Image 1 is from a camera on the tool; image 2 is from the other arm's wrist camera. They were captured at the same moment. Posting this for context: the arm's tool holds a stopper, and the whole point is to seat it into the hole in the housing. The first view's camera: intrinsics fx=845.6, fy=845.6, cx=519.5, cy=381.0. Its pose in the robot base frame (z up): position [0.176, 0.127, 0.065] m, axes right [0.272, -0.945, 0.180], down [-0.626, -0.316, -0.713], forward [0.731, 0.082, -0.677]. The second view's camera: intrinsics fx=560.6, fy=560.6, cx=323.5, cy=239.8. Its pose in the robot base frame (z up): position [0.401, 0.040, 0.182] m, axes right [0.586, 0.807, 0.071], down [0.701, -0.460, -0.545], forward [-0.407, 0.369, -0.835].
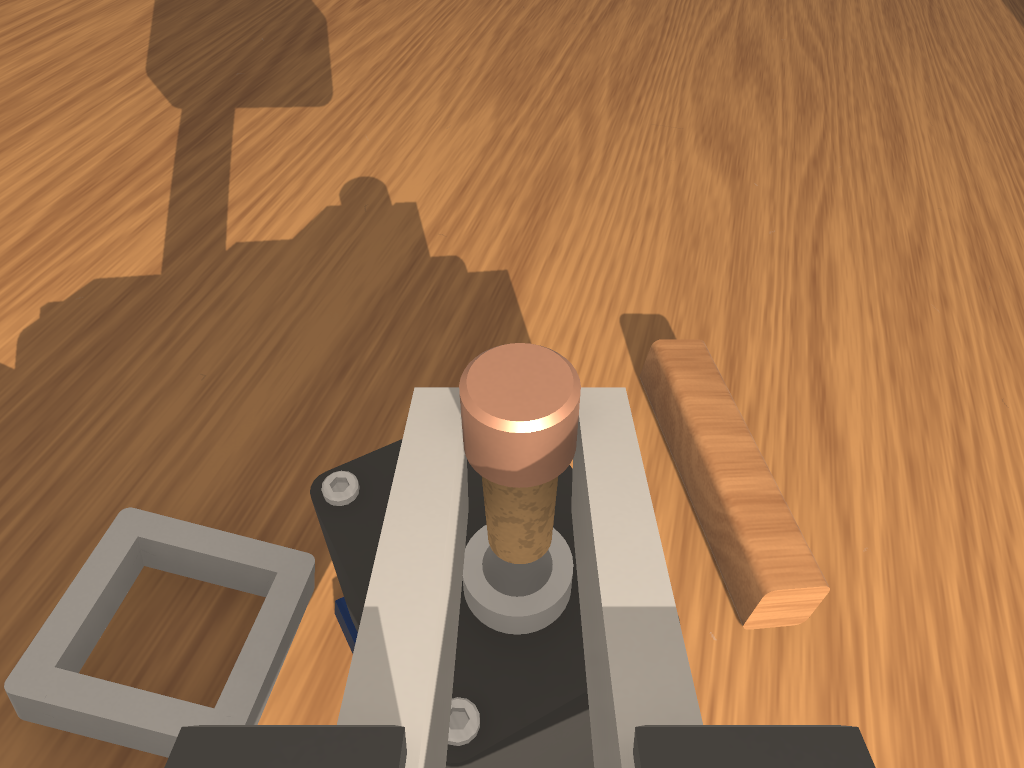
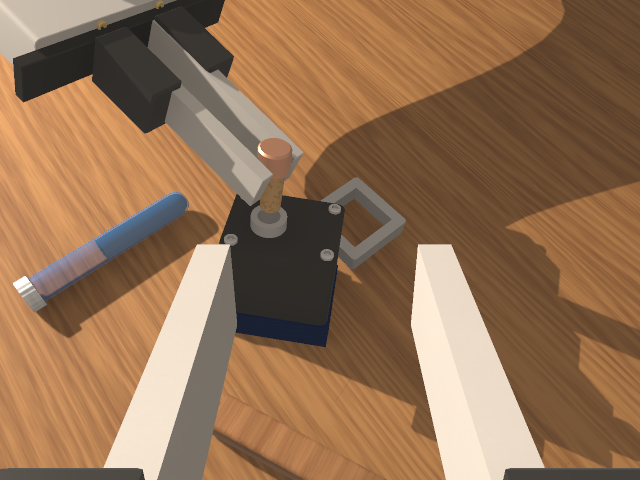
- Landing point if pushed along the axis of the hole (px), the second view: [269, 217]
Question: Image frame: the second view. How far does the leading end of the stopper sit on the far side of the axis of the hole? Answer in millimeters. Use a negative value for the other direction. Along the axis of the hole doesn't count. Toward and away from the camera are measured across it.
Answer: -1
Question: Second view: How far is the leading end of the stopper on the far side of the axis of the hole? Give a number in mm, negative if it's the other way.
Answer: -1
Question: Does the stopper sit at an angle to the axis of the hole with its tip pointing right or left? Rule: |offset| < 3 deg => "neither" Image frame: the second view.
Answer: neither
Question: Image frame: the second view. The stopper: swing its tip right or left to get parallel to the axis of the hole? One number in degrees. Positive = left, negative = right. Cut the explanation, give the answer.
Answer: -2
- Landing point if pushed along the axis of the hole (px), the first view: [519, 559]
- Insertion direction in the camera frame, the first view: [0.00, 0.65, 0.76]
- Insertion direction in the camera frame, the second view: [-0.10, 0.70, 0.71]
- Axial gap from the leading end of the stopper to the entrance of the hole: 8 mm
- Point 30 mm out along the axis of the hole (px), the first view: [517, 458]
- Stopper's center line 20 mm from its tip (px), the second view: [272, 175]
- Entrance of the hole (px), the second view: [269, 215]
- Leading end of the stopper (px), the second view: [270, 205]
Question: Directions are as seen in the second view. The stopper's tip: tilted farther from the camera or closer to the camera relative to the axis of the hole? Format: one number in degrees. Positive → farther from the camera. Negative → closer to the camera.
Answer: 1
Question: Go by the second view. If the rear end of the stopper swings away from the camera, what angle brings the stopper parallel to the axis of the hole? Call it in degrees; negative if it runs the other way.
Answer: 1
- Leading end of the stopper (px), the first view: [520, 536]
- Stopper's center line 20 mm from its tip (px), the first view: [520, 459]
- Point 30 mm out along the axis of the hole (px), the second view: [270, 169]
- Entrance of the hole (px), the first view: [517, 564]
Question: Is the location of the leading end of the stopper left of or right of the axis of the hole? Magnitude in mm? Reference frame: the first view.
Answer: 0 mm
